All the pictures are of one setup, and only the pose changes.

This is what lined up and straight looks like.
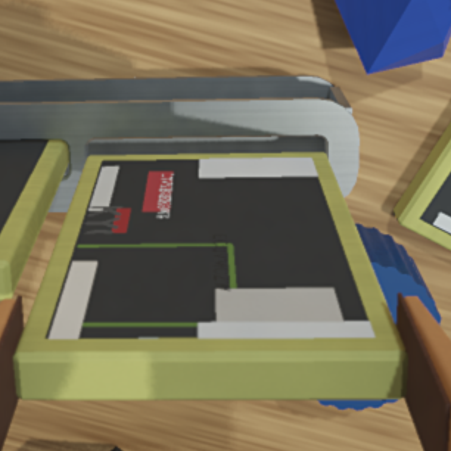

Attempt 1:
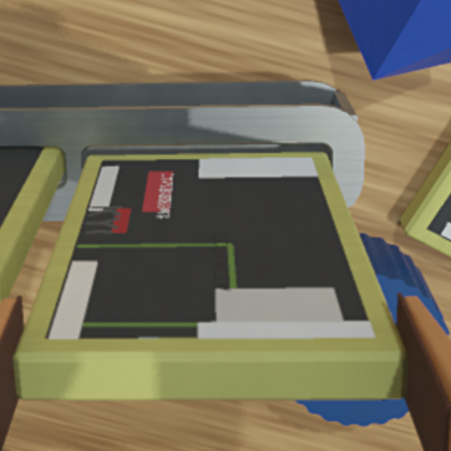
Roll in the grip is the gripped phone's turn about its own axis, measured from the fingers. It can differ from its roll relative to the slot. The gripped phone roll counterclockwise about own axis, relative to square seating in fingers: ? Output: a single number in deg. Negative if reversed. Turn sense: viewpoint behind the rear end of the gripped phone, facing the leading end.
0

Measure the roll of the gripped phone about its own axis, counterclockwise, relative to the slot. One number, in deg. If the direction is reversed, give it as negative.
0

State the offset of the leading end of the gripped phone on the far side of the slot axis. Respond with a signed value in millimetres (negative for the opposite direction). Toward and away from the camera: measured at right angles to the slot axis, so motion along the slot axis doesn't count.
0.6

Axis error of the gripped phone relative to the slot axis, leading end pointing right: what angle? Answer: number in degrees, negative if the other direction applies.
0

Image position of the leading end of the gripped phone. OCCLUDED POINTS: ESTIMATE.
(206, 168)

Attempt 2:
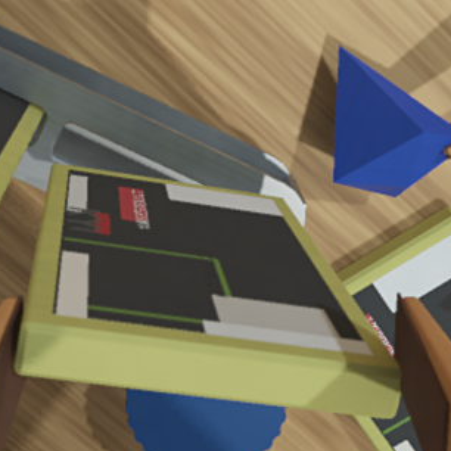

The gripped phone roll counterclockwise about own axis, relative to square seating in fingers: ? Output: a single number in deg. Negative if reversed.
-12

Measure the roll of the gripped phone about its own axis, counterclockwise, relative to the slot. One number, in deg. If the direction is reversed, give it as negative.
16

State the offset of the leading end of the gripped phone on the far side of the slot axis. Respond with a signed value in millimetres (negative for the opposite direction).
-2.7

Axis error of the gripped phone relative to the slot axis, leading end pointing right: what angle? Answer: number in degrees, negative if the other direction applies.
-4

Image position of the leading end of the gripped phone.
(167, 195)

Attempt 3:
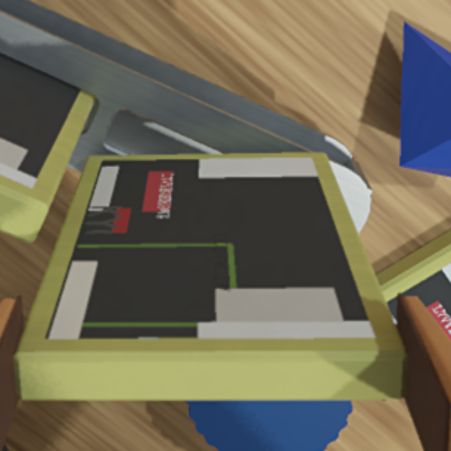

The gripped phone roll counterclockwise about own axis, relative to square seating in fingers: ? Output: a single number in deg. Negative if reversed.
0

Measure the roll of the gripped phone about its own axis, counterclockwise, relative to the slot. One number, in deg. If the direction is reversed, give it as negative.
26

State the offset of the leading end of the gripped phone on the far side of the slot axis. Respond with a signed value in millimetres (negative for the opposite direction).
-3.6

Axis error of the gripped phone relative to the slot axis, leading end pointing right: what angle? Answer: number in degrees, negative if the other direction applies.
0

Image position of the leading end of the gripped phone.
(206, 168)

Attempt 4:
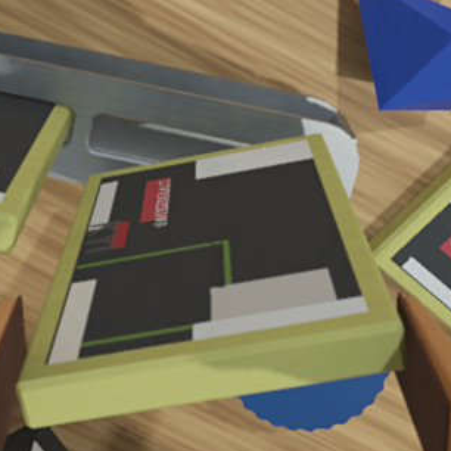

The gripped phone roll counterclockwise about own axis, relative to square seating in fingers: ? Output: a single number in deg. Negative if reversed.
10

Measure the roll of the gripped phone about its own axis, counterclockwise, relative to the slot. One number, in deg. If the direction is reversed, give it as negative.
24

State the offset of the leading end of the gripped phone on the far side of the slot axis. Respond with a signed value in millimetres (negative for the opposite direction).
0.0

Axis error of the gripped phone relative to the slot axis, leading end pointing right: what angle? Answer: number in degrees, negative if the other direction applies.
0

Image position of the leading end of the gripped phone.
(206, 168)

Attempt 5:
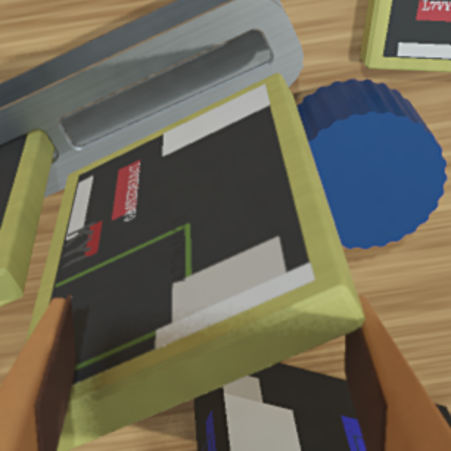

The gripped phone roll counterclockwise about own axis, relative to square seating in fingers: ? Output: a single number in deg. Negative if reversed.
27

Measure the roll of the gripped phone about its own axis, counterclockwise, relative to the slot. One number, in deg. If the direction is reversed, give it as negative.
3

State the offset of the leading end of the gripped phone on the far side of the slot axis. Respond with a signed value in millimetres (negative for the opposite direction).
0.9

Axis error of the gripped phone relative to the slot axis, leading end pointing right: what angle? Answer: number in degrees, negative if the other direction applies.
2

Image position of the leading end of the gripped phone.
(178, 136)

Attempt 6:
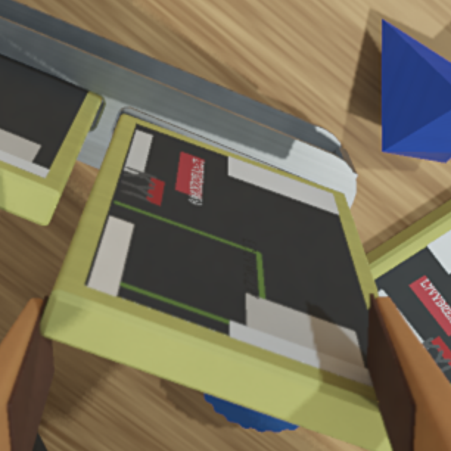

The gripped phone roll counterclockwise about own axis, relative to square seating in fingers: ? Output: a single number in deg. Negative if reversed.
-21

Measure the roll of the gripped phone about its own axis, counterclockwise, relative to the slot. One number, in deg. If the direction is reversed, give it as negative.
3

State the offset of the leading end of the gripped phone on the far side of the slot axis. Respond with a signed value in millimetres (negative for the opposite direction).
-9.6

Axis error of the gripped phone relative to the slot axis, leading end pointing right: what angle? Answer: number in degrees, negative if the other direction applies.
1

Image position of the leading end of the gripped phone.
(228, 167)
